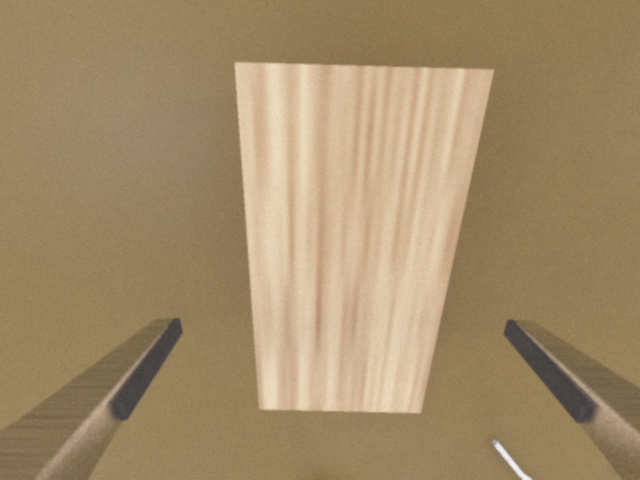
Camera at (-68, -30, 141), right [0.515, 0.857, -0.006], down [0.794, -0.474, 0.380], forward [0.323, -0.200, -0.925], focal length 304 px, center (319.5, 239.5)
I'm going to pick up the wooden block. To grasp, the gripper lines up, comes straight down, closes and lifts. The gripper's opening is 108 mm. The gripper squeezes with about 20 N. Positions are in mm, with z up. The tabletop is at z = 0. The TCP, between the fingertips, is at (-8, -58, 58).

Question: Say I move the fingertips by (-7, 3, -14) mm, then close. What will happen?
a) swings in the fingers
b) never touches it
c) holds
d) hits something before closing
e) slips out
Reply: c

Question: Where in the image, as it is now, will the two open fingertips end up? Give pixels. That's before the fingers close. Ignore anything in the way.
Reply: (192, 285) and (485, 286)
